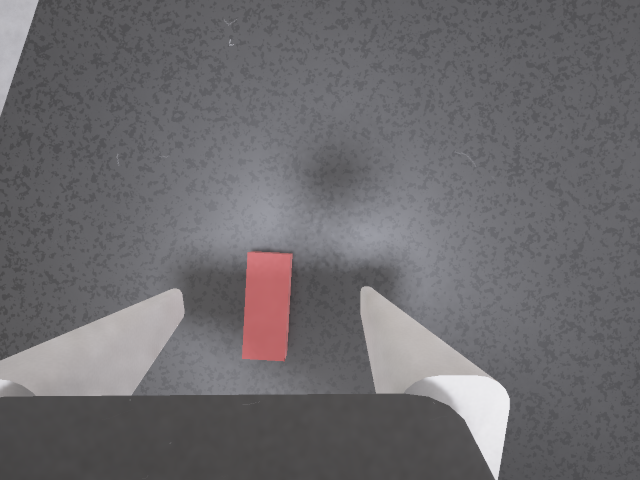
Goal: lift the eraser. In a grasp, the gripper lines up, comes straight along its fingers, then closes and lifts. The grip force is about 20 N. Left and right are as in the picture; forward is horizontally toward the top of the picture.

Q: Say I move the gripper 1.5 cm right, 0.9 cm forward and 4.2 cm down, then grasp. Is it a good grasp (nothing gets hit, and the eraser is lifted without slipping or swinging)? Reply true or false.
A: true

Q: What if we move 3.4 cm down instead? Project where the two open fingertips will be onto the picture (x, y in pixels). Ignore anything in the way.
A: [209, 290] and [353, 289]

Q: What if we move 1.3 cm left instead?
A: [154, 302] and [330, 300]
